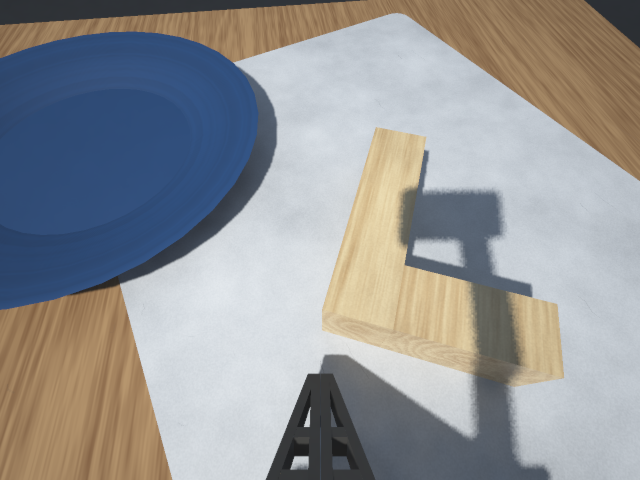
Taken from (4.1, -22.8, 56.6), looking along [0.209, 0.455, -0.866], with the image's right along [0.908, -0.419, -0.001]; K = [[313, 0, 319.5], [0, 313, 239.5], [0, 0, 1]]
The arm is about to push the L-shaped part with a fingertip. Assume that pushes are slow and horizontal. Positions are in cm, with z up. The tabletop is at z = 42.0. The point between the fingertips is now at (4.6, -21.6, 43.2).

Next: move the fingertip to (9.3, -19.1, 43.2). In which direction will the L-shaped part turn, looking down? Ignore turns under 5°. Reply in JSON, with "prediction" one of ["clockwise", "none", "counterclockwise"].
{"prediction": "none"}

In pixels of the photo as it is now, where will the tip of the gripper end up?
(389, 280)

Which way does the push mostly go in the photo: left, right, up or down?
up

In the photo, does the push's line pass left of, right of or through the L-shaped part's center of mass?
Through it

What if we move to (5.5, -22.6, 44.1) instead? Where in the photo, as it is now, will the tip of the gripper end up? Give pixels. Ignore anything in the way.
(354, 395)
